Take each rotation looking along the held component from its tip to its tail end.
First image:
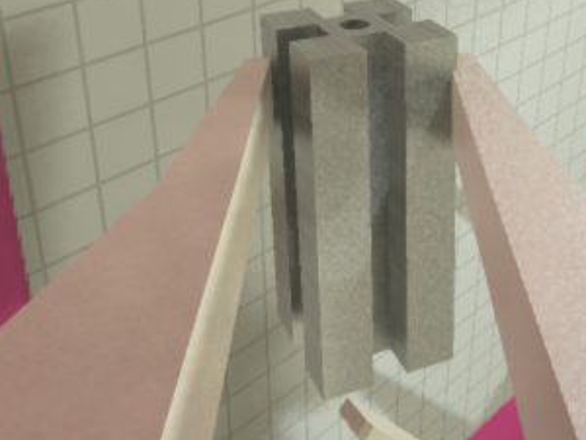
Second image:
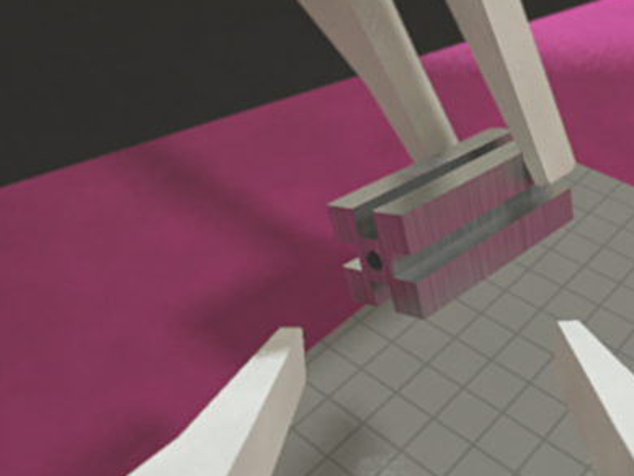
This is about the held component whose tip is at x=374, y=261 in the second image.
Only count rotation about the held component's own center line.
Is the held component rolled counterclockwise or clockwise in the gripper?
clockwise
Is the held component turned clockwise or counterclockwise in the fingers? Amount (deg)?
clockwise, 23.0°
